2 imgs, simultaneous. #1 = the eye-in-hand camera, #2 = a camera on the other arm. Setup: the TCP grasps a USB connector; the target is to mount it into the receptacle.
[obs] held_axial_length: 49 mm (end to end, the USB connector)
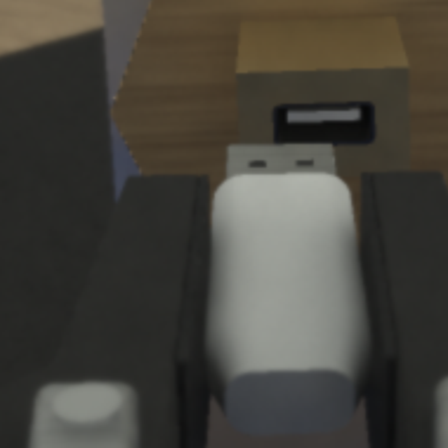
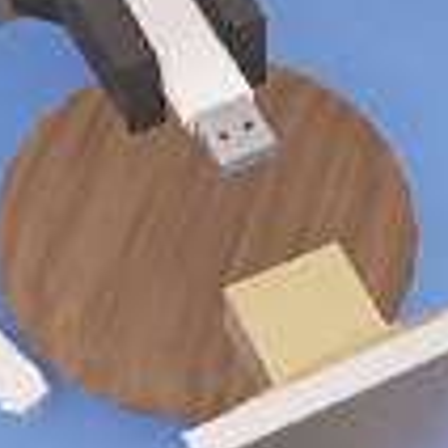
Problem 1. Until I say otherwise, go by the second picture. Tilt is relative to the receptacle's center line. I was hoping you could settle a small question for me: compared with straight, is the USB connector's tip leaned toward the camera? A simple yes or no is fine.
Yes
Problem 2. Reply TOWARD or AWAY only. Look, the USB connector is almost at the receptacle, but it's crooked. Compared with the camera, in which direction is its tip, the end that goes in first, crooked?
TOWARD
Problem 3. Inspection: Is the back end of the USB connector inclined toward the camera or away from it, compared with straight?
The back end is inclined 2° away from the camera.
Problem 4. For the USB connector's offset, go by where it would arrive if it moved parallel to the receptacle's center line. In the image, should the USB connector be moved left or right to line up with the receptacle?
Left
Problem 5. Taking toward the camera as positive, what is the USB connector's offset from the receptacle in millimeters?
3 mm
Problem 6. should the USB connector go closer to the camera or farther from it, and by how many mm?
farther from the camera, 3 mm
